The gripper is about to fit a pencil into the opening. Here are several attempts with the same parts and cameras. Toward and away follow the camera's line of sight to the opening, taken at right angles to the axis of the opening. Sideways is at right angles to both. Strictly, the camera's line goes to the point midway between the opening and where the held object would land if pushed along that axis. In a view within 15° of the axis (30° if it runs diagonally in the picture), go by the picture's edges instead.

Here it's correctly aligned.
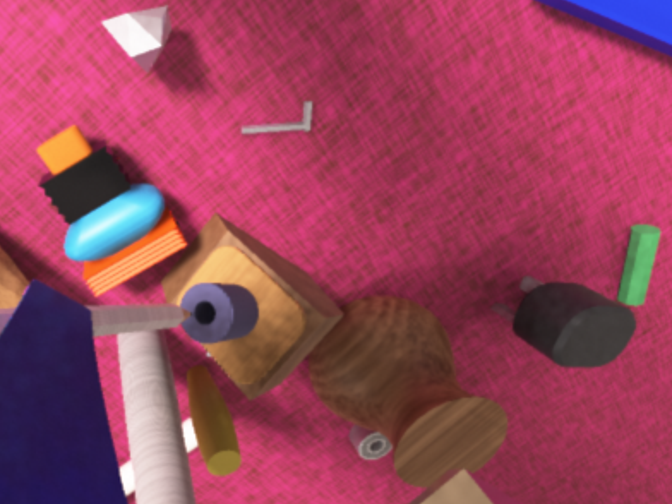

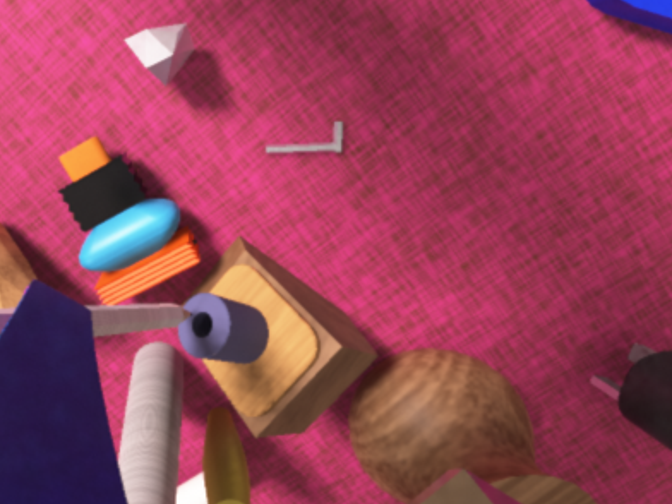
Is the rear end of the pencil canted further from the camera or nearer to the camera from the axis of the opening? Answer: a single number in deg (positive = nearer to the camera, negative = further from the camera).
11.0
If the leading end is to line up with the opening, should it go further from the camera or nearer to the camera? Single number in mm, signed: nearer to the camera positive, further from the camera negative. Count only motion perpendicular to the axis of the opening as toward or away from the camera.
4.0
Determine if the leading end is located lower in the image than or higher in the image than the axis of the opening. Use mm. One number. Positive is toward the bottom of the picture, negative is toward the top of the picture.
-2.7
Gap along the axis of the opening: 1.7 mm

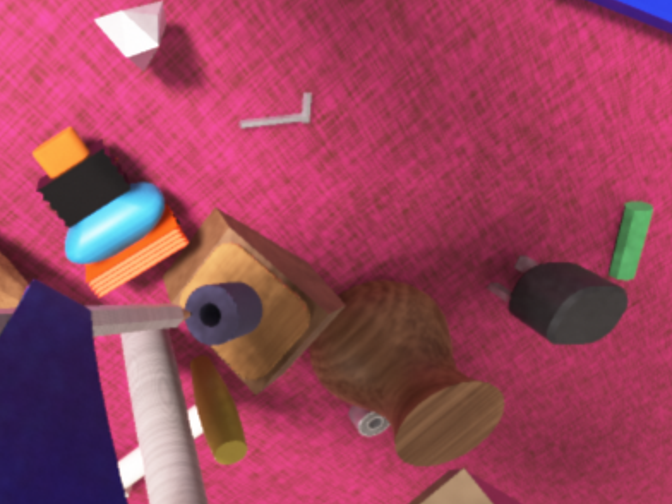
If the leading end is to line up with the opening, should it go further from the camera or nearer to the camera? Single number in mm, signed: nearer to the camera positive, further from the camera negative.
1.1
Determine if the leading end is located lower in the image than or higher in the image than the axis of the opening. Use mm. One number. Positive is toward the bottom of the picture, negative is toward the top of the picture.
-1.8
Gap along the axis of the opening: 11.4 mm

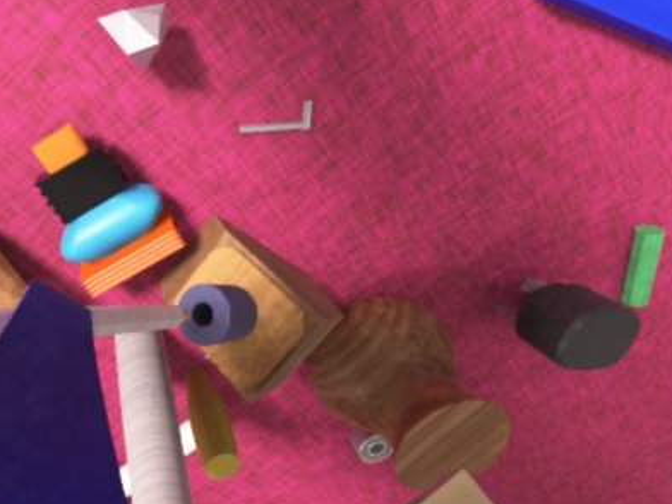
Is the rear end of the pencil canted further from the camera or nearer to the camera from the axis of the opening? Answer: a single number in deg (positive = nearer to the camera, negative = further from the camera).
-0.1
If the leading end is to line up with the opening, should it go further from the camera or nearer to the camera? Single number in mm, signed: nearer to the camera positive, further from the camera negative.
0.2
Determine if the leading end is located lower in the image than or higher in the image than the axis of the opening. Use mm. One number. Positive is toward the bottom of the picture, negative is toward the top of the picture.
-0.3
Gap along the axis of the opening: 7.3 mm

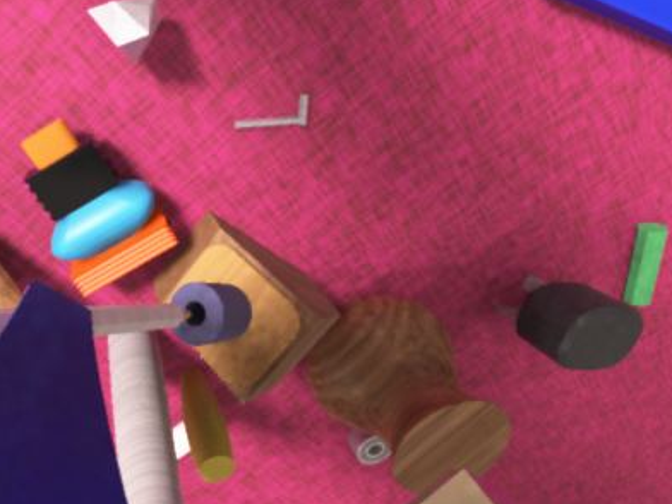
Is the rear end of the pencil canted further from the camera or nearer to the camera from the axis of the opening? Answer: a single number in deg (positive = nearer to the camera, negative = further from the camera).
-0.1
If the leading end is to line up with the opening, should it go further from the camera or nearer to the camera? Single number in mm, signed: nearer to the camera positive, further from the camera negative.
0.0
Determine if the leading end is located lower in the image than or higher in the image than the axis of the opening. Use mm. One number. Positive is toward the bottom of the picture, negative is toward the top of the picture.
0.0
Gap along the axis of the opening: 2.0 mm

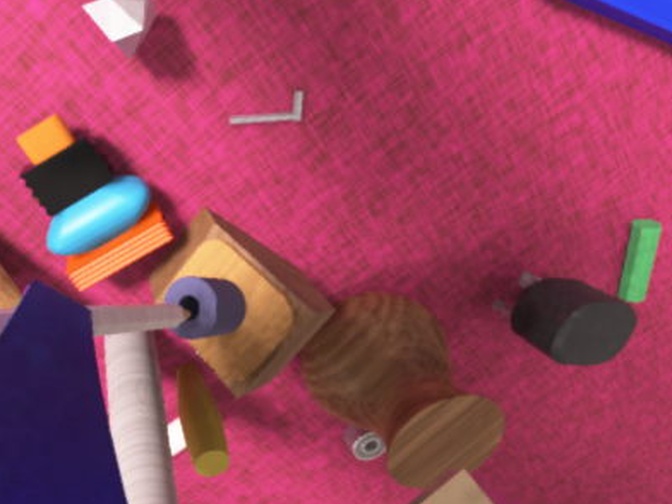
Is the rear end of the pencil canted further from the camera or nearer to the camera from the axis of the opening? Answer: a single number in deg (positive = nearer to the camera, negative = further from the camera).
0.0
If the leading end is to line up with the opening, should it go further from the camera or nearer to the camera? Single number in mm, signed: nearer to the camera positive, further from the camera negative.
-1.6
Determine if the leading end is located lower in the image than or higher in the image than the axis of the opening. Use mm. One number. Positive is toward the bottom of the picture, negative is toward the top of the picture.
2.2
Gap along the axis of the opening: 1.4 mm

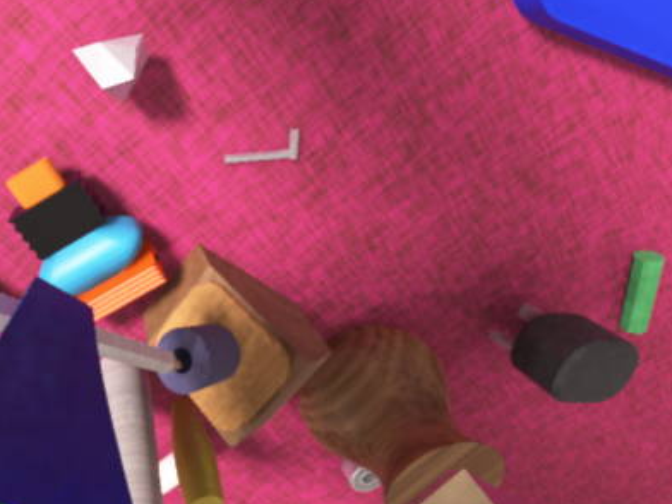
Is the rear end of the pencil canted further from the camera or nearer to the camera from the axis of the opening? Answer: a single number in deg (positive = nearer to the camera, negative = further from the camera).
6.0
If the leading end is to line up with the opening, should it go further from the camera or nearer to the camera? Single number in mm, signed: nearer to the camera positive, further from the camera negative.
-1.2
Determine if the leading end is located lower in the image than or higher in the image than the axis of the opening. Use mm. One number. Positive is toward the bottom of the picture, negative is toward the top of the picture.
1.9
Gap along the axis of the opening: 2.2 mm

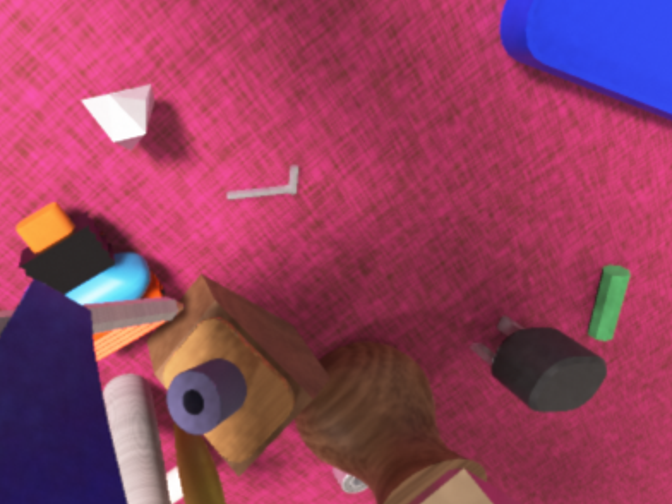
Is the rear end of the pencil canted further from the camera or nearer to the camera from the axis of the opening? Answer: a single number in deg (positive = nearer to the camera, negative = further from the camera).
0.1
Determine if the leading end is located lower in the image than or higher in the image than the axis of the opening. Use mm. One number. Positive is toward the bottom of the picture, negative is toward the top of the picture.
-31.1
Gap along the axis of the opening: 9.2 mm
